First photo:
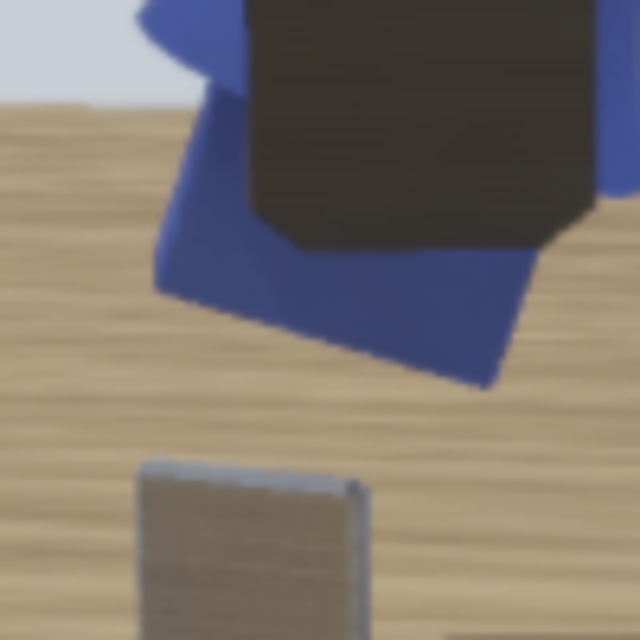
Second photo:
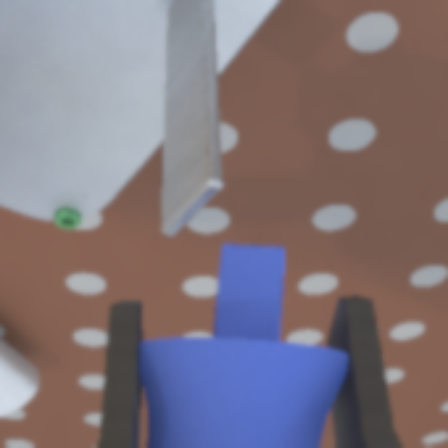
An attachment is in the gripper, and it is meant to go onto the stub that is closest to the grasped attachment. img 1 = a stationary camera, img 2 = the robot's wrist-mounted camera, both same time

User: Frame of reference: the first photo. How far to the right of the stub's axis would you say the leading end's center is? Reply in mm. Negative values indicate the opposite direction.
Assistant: 3

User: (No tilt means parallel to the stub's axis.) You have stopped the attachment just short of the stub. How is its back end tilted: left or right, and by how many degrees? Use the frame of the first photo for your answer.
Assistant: Right, 18°

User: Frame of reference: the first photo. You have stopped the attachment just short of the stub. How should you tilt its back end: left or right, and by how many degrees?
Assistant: Left, 18°

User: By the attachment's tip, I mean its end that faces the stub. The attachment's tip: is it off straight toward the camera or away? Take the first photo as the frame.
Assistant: Away, by 5°.

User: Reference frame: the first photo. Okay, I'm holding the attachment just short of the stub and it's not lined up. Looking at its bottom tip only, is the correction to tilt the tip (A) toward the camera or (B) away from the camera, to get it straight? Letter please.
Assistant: A

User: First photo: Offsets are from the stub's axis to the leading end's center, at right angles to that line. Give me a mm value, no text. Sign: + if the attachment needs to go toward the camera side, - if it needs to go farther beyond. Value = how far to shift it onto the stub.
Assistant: 7

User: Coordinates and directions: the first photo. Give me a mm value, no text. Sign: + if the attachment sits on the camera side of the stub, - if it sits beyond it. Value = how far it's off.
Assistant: -7

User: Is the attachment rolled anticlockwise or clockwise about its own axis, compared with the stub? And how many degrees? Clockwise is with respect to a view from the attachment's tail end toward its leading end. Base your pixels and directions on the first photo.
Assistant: 29 deg anticlockwise

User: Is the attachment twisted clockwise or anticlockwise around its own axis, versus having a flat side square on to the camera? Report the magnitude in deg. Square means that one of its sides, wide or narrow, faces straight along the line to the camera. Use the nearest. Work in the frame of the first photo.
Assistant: 7 deg anticlockwise

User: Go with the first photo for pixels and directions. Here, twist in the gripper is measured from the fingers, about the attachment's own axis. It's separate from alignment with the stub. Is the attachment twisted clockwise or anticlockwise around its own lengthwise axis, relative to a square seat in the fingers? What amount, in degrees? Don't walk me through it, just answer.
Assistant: 1 deg anticlockwise

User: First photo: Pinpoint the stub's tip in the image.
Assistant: [250, 469]

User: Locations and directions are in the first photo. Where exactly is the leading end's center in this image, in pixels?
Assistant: [320, 324]

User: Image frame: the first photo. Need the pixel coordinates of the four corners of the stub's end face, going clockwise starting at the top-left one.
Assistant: [143, 461], [153, 457], [360, 477], [350, 482]

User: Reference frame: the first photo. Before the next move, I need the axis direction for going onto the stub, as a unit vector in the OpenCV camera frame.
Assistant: [0.03, 0.99, 0.14]

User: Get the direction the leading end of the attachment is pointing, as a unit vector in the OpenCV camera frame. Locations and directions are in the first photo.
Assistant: [-0.28, 0.93, 0.25]

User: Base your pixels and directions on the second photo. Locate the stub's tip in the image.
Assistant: [191, 211]

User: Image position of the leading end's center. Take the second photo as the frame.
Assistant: [249, 265]

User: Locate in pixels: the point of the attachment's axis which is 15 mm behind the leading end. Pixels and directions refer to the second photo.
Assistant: [238, 391]

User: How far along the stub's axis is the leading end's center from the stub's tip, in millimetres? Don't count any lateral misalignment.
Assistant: 5 mm

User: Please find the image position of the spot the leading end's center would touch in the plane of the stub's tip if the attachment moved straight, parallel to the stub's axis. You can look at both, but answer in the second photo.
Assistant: [247, 229]

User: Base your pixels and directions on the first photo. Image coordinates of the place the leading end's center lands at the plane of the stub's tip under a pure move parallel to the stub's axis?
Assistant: [321, 439]
